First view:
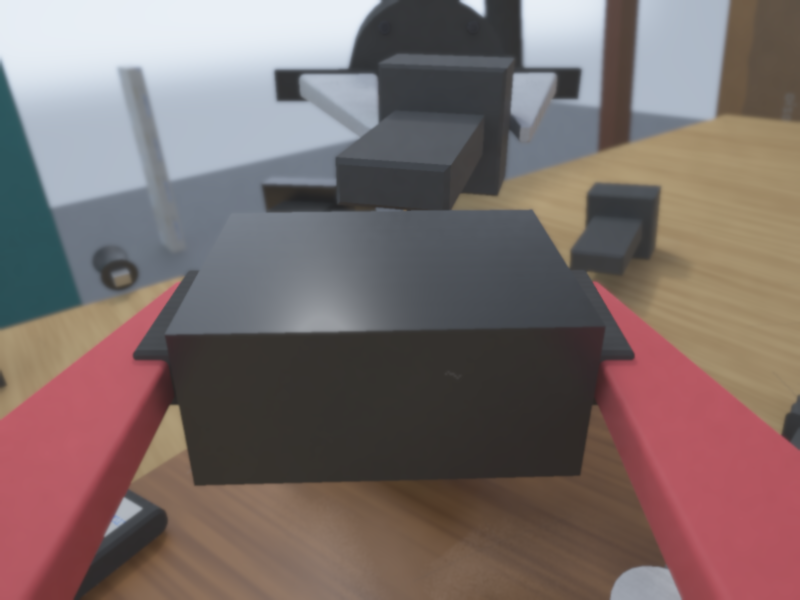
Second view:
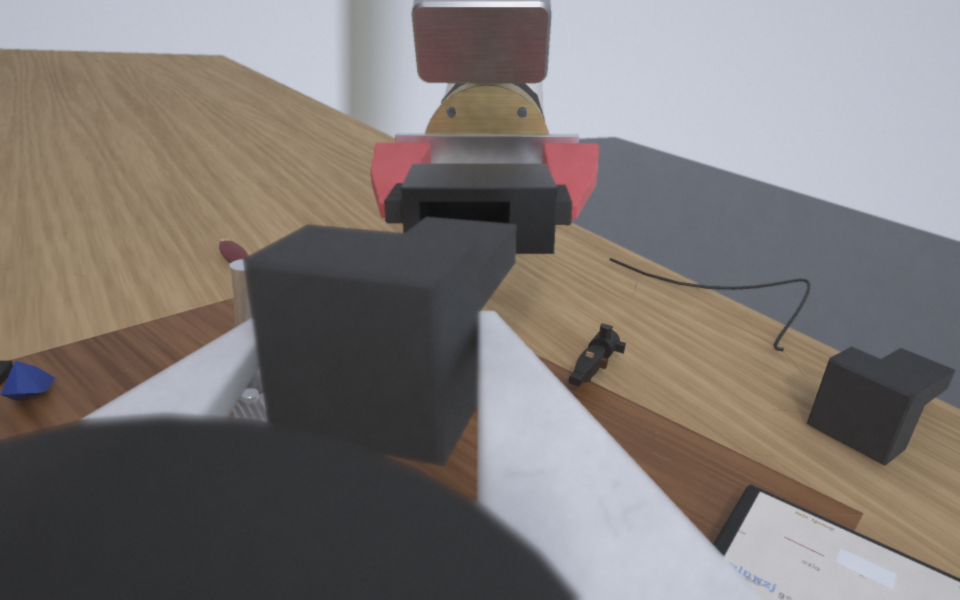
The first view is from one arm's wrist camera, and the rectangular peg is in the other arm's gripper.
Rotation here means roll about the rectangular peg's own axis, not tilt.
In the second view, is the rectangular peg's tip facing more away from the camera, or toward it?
Away
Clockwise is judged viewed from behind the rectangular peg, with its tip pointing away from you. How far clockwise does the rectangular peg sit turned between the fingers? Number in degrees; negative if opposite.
0
